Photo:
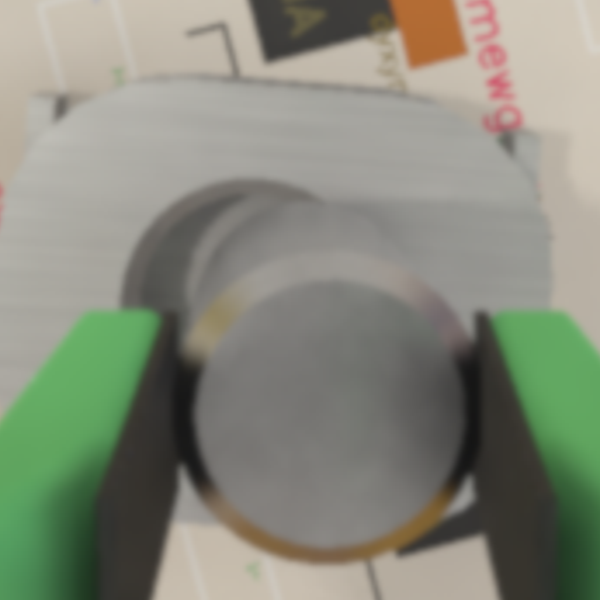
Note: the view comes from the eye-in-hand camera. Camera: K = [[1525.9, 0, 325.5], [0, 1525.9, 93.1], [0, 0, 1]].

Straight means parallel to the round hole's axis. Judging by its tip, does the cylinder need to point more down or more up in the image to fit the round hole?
up
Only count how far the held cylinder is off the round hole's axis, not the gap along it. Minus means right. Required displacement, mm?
6.1 mm
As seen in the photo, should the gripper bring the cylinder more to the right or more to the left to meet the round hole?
It should bring it more to the left.
